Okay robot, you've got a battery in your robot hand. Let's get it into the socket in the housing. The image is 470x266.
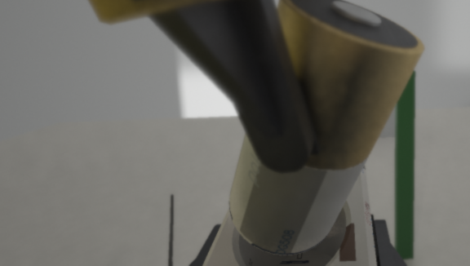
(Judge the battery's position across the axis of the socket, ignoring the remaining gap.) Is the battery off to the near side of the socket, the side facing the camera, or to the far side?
far
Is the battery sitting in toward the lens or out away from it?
out
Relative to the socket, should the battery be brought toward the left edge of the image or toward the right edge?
It should be brought toward the right edge.
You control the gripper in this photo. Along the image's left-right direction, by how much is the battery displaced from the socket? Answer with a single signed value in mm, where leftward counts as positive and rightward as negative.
+1.5 mm
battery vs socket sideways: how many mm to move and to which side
1.5 mm, right
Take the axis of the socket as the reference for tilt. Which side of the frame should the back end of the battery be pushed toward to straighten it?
Left
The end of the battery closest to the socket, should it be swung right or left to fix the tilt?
It should be swung right.
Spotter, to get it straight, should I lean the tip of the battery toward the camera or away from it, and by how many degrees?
Toward the camera, 9°
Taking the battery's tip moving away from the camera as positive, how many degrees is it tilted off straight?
9°
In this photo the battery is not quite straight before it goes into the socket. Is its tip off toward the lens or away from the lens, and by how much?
Away from the lens, 9°
